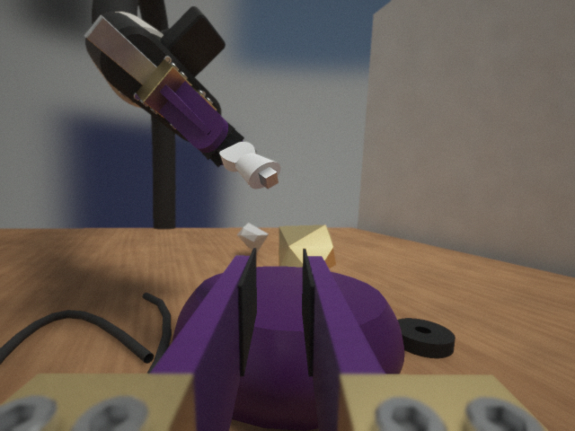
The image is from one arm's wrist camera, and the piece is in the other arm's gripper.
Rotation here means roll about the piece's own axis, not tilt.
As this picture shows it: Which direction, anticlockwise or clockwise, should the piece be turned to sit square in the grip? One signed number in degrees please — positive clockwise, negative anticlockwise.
-29.2
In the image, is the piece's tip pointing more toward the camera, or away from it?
toward
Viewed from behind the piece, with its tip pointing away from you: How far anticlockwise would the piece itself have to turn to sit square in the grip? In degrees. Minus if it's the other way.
-29.2
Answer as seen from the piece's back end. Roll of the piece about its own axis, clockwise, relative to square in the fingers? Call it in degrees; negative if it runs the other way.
-29.2
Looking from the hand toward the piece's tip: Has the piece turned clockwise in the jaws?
no
